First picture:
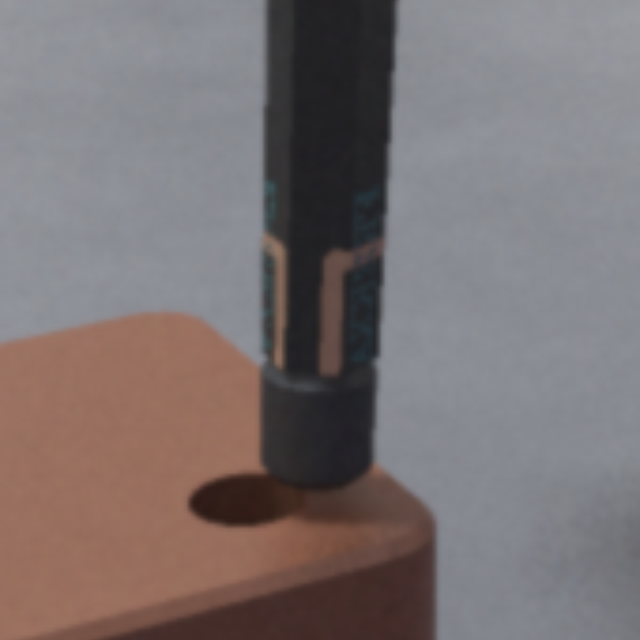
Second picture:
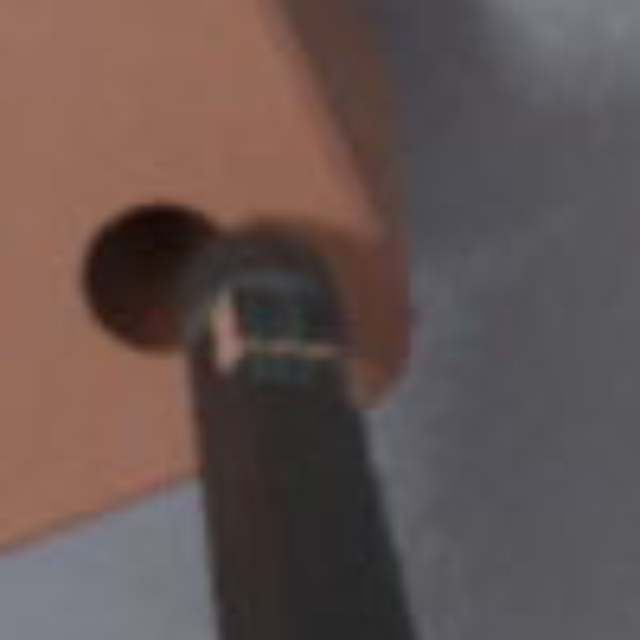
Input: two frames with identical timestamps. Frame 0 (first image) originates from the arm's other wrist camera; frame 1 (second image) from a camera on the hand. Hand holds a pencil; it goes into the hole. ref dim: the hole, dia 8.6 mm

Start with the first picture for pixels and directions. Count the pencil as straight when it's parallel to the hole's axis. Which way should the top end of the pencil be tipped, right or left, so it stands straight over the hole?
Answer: It should be tipped left.
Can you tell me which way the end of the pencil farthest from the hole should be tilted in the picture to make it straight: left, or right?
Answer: Left
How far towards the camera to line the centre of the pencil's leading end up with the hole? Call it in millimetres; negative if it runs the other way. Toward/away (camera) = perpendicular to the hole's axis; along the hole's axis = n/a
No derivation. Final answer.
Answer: 0
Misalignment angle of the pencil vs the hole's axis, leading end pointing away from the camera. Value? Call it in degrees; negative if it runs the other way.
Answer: -1
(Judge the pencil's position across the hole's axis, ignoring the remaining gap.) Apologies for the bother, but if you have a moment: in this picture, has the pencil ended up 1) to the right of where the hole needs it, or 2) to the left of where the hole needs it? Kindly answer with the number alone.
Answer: 1
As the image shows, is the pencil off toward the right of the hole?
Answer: Yes
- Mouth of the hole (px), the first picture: (247, 499)
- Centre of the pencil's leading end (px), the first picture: (315, 473)
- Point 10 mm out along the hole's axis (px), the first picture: (238, 366)
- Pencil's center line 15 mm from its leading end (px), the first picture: (322, 263)
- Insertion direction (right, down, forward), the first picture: [0.07, 0.82, 0.57]
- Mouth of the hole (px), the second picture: (162, 279)
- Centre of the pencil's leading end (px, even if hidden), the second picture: (257, 295)
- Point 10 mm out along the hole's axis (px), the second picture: (154, 353)
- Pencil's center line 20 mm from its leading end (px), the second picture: (284, 447)
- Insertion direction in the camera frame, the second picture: [0.09, -0.35, 0.93]
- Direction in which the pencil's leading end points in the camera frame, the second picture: [0.02, -0.33, 0.94]
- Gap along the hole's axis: 2 mm
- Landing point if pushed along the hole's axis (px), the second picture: (257, 283)
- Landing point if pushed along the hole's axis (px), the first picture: (317, 496)
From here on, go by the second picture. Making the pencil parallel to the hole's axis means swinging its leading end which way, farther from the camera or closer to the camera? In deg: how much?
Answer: 2° closer
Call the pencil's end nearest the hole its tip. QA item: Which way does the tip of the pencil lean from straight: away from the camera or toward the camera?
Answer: The tip leans 2° away from the camera.
